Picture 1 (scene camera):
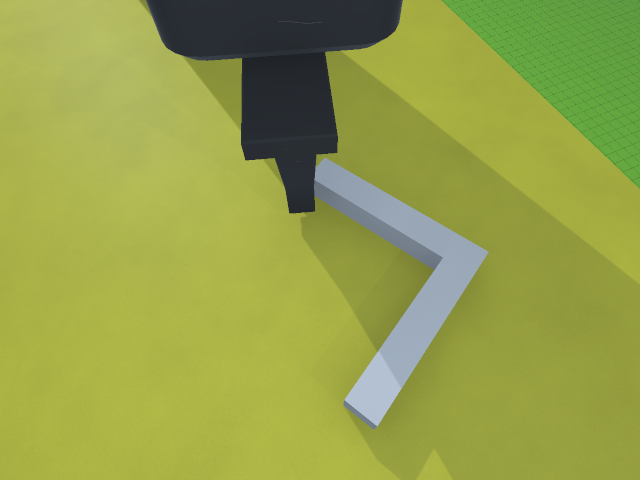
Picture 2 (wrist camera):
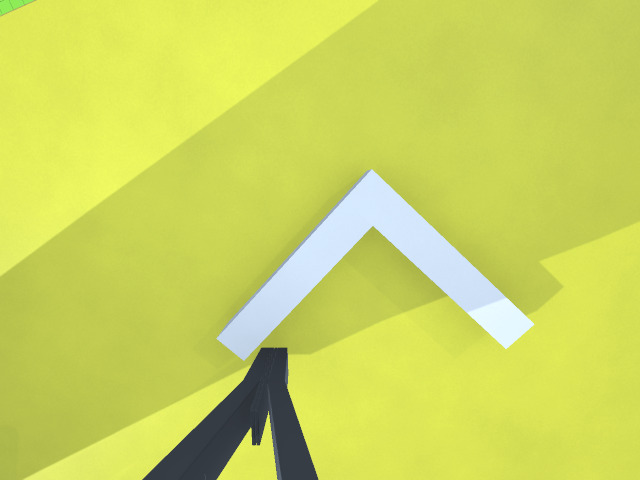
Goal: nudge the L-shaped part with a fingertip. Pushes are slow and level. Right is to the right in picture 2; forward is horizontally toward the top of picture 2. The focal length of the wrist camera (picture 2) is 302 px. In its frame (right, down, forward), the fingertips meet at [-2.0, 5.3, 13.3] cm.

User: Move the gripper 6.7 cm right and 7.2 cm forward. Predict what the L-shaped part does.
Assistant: It slides along with almost no turn.

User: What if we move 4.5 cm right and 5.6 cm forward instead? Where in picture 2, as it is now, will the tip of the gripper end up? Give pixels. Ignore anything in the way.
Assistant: [382, 234]
